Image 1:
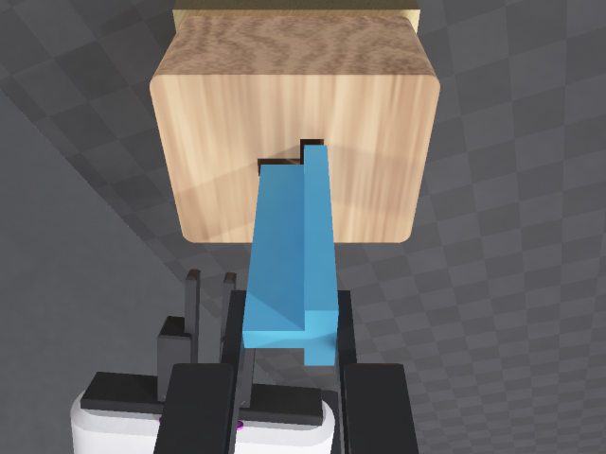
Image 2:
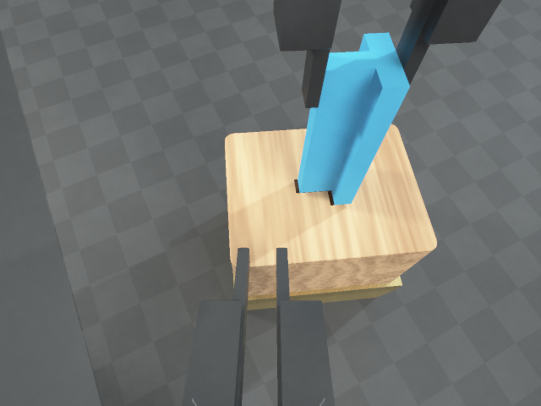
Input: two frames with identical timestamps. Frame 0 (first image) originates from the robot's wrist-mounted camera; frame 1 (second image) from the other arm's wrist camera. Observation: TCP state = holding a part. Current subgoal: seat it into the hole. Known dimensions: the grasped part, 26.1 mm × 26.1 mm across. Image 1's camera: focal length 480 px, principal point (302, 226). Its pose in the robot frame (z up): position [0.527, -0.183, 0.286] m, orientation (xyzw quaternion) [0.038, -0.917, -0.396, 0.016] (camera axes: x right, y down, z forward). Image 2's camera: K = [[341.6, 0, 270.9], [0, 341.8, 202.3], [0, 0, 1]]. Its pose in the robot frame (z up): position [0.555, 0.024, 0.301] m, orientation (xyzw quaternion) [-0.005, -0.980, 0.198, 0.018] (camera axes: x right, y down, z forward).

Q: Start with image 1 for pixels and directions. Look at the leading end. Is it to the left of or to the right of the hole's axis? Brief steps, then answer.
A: Leading end at (293, 172), hole at (290, 167)
Gap along the axis ≈ 2.1 mm
Pushed straight in, it lands at (294, 169)
Its miss has a component of 3.6 px to the right
Scale that way ≈ 2.45 px/mm
Offset = 3.6 / 2.45 = 1.5 mm
=> Right

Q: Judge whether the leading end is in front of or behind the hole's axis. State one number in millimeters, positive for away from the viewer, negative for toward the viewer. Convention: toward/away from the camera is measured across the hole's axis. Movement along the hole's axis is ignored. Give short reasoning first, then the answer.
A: Image 1: leading end at (293, 172), hole at (290, 167)
Image 2: leading end at (322, 184), hole at (319, 184)
Let g be the gap along the axis, d the offset away from image 1's camera, and s the offset to the right in image 1
s ≈ 1.5 mm
In image 1 it looks 2.1 mm out along the axis: 0.57 g + 0.82 d - 0.01 s = 2.1
In image 2 it looks 0.6 mm out along the axis: 0.53 g - 0.79 d + 0.3 s = 0.6
Solving: g = 2.0 mm, d = 1.2 mm
=> +1.2

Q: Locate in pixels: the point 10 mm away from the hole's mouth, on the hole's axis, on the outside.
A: (290, 182)

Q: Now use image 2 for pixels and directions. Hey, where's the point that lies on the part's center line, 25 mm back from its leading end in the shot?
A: (330, 157)

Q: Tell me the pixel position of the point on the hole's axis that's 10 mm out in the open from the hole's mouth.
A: (321, 174)

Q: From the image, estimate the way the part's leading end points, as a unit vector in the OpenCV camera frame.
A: [-0.02, 0.46, 0.89]

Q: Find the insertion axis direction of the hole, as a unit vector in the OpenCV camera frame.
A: [-0.02, 0.46, 0.89]

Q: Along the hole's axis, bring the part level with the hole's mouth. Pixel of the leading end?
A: (321, 186)
